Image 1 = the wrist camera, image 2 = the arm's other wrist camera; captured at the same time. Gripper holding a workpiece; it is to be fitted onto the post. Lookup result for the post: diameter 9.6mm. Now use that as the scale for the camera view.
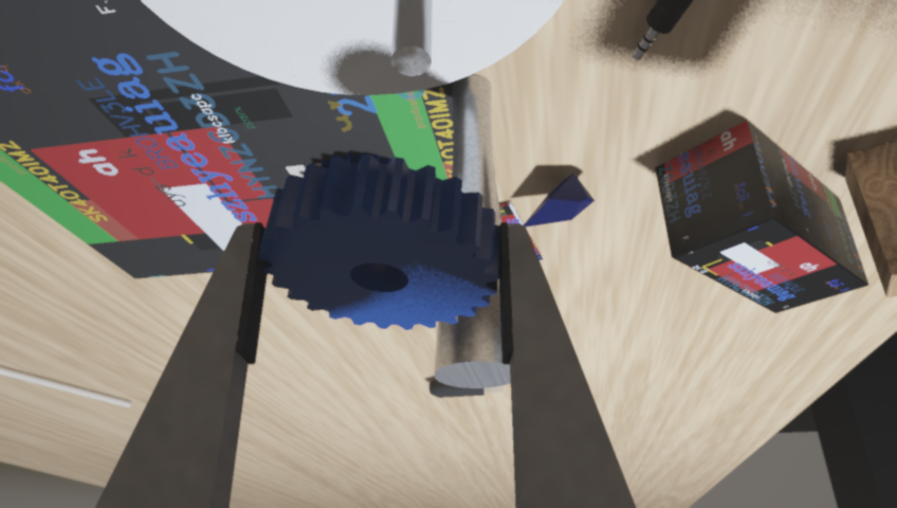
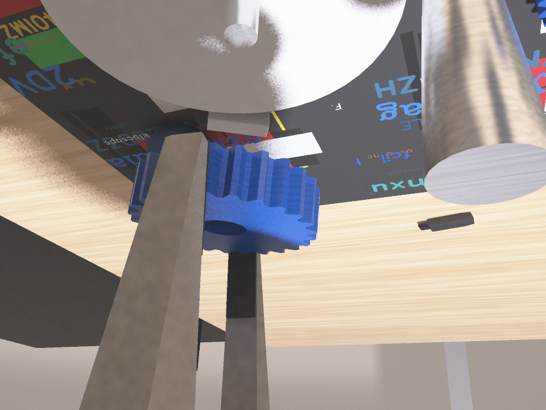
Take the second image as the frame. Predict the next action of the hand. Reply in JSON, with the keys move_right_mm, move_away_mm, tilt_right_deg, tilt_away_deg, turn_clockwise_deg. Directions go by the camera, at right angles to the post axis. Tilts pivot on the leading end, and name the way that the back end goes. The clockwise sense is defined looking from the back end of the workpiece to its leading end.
{"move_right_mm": -0.4, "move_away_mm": -3.6, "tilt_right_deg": 2, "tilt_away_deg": -5, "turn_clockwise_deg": 0}
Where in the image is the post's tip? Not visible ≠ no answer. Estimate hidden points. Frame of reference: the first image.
x=411, y=64
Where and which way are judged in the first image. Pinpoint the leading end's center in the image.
x=386, y=229
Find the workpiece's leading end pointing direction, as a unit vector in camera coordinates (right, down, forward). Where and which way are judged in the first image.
[0.08, -0.84, 0.54]
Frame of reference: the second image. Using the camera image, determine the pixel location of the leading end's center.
x=229, y=185
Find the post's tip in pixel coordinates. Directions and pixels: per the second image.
x=240, y=39
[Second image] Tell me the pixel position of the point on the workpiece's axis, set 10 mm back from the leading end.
x=224, y=223
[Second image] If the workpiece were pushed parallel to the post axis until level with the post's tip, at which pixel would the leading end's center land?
x=240, y=48
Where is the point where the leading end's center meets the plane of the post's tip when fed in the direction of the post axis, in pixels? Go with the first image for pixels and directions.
x=395, y=62
